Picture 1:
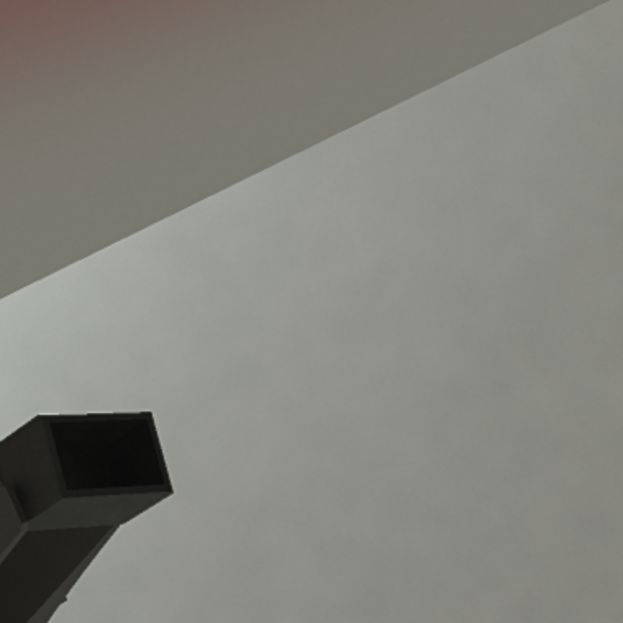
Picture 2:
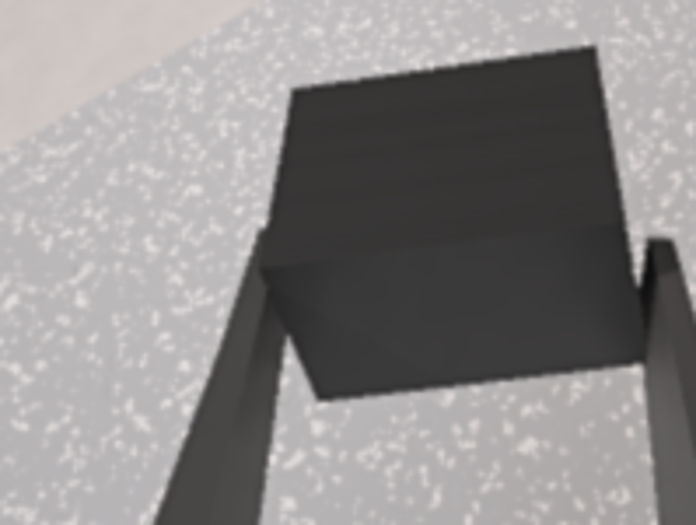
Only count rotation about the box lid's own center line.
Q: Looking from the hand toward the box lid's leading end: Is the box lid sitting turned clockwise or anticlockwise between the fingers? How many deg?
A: Anticlockwise, 11°
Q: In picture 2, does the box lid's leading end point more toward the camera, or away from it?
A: Away
